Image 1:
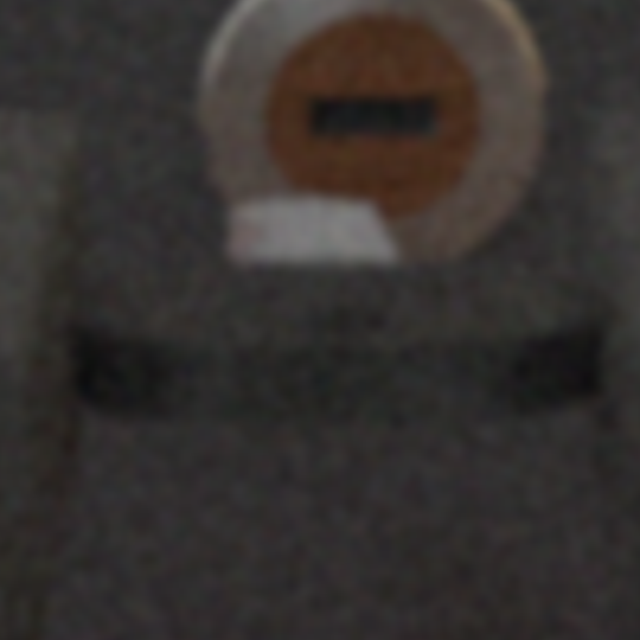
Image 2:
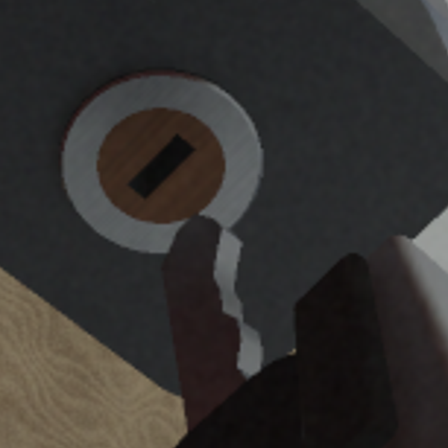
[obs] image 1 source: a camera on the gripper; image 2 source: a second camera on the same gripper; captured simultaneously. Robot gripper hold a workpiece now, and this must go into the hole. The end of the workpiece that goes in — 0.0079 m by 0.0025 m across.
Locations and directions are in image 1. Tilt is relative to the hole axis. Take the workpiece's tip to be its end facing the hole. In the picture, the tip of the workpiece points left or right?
left

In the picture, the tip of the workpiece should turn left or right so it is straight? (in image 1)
right

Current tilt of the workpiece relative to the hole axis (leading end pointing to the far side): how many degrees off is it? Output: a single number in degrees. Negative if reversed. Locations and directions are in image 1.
+10

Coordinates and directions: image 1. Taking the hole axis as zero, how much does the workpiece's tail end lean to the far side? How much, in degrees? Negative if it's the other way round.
-10

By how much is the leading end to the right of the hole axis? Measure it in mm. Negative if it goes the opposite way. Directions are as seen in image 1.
-5

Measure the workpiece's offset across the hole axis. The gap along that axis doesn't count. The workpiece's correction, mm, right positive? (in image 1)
5 mm
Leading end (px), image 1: (297, 222)
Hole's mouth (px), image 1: (373, 117)
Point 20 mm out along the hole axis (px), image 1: (383, 212)
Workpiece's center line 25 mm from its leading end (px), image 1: (320, 290)
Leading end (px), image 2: (195, 228)
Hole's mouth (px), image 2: (161, 166)
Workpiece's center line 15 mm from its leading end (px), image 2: (215, 327)
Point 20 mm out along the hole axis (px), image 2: (159, 252)
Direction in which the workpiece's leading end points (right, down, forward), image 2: [-0.14, -0.53, 0.83]
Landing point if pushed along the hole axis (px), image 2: (192, 136)
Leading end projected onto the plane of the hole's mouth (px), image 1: (294, 116)

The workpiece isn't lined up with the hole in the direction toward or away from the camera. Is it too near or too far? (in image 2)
Too near

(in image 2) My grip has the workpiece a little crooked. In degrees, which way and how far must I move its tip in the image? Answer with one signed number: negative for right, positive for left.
-6°

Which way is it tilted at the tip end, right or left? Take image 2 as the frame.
left
